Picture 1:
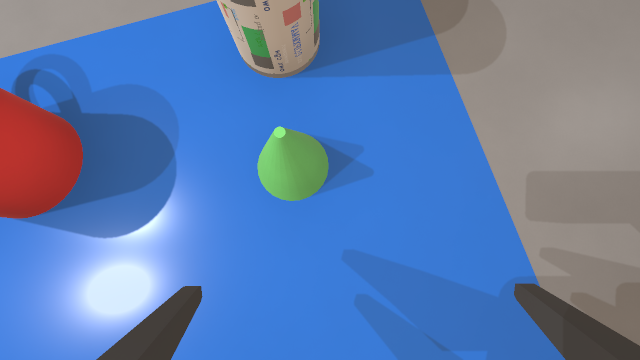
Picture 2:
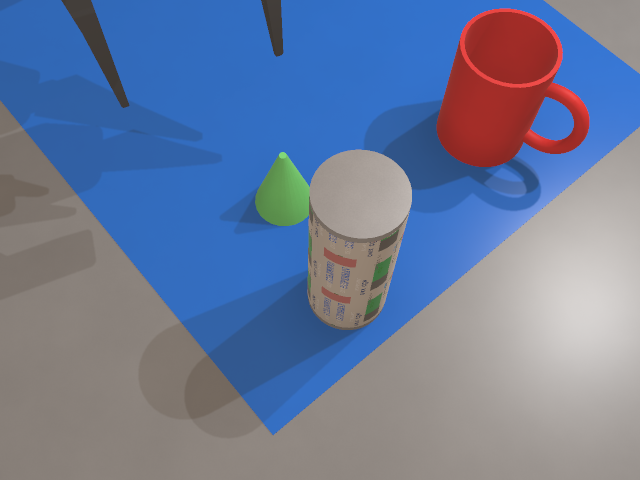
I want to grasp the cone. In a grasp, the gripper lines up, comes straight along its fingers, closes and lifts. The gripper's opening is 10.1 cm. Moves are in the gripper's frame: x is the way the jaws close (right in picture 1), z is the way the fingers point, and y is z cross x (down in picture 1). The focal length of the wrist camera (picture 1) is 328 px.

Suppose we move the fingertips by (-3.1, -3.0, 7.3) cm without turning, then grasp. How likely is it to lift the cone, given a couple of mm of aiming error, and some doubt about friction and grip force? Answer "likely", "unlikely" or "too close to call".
likely
